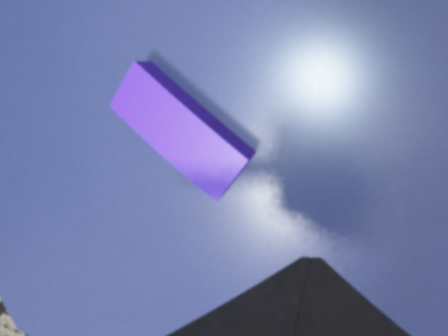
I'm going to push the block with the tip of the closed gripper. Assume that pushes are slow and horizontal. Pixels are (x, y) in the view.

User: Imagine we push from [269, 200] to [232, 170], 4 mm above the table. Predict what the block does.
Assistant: It slides along with almost no turn.

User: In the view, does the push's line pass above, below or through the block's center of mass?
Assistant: Through it

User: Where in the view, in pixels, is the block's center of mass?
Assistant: [179, 128]

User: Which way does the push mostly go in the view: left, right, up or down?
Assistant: left
